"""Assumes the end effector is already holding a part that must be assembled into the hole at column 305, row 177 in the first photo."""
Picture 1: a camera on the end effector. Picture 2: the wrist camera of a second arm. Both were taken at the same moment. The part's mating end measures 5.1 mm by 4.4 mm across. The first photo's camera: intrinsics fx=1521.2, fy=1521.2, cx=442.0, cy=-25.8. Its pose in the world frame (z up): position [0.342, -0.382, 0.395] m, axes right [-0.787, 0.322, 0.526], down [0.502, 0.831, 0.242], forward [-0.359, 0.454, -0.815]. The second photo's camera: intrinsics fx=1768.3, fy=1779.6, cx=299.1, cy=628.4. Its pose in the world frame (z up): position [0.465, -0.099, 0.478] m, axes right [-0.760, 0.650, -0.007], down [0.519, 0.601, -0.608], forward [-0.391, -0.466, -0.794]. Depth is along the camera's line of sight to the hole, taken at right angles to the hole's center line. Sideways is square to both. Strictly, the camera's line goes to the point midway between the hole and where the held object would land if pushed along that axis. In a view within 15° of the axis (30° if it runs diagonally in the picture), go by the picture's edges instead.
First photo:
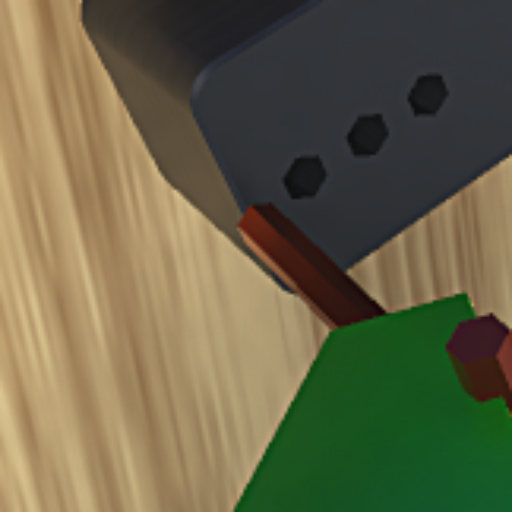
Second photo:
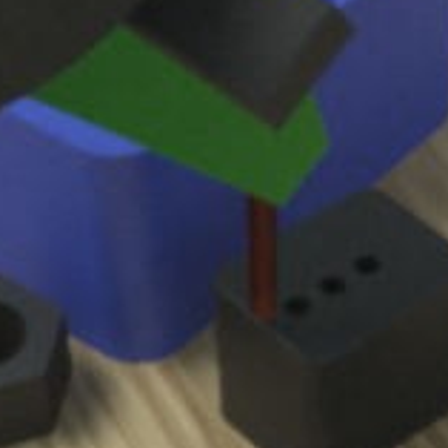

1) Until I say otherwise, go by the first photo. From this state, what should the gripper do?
Shift the part 7.0 mm up in the image and 3.4 mm farther from the camera. Then guide it straight in.
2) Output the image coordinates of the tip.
(257, 221)
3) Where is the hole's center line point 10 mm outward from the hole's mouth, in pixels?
(347, 210)
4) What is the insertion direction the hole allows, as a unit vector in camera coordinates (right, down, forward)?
[-0.53, -0.24, 0.82]
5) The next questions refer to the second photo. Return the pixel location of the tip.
(263, 310)
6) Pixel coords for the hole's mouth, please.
(297, 306)
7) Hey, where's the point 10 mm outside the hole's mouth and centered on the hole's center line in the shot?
(297, 265)
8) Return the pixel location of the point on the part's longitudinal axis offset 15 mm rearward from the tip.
(262, 249)
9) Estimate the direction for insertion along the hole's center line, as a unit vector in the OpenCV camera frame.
[0.01, 0.61, 0.79]
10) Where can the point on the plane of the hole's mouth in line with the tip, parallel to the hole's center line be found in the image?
(263, 323)
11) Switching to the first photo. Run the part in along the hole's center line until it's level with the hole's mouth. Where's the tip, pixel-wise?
(245, 211)
